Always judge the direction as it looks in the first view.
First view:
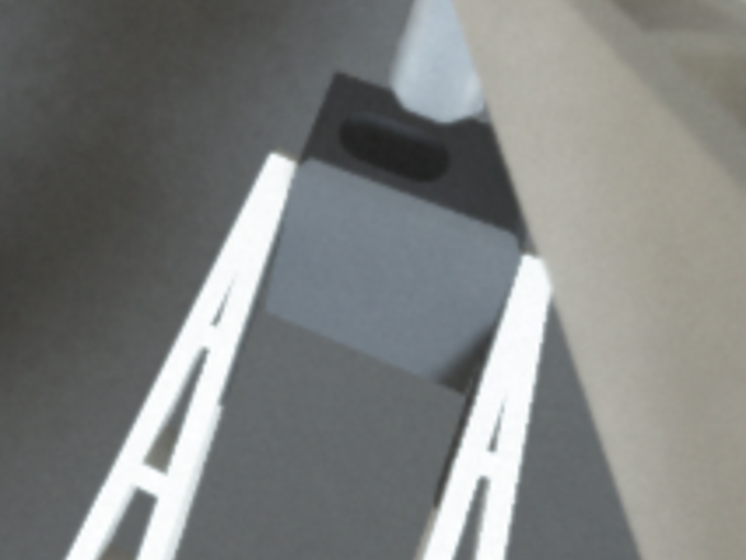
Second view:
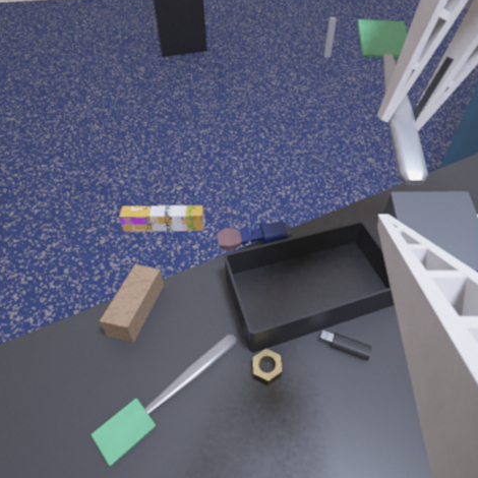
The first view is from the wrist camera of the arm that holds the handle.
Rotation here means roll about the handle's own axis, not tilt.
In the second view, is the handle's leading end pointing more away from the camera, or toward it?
Toward
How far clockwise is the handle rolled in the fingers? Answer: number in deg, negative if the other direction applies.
+25
